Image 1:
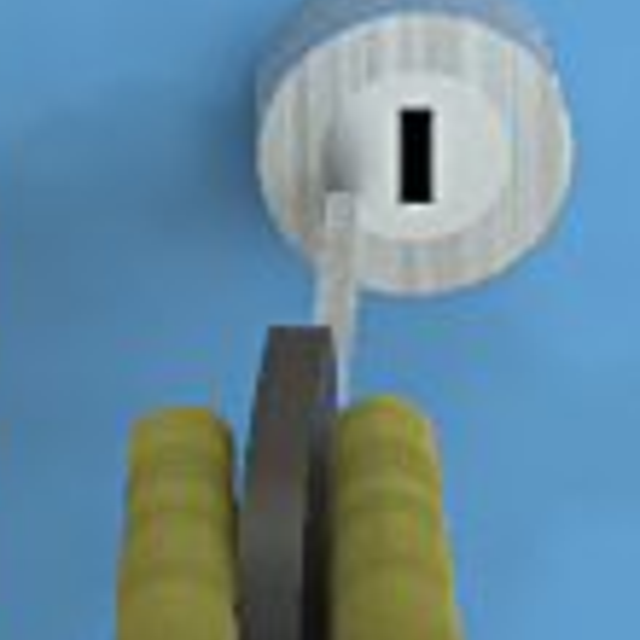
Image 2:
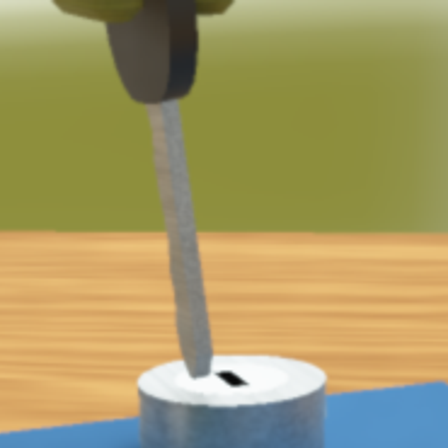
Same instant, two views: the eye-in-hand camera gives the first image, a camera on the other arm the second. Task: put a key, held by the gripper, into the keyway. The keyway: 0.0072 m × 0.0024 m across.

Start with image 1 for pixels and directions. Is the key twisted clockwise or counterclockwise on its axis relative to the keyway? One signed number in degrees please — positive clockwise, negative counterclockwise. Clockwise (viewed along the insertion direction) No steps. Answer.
0
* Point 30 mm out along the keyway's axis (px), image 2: (230, 105)
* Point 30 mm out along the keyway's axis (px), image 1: (456, 442)
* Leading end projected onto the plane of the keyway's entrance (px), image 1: (346, 198)
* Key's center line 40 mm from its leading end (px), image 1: (296, 584)
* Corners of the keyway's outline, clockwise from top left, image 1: (397, 108), (433, 107), (433, 203), (398, 204)

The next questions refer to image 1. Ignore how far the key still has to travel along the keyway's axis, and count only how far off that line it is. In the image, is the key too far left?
Yes
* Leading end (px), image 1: (347, 211)
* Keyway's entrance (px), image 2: (231, 379)
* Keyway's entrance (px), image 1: (415, 156)
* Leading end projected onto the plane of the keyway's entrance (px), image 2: (199, 390)

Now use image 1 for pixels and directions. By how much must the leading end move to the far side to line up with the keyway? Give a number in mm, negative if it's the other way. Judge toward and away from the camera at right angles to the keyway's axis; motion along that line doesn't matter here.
-2.6

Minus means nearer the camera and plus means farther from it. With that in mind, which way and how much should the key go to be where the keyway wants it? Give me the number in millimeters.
-2.6 mm
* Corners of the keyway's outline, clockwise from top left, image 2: (211, 372), (231, 370), (252, 385), (231, 388)
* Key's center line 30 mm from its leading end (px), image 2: (159, 99)

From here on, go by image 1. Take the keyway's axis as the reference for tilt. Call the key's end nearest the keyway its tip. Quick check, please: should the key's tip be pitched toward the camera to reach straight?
Yes
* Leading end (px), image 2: (199, 376)
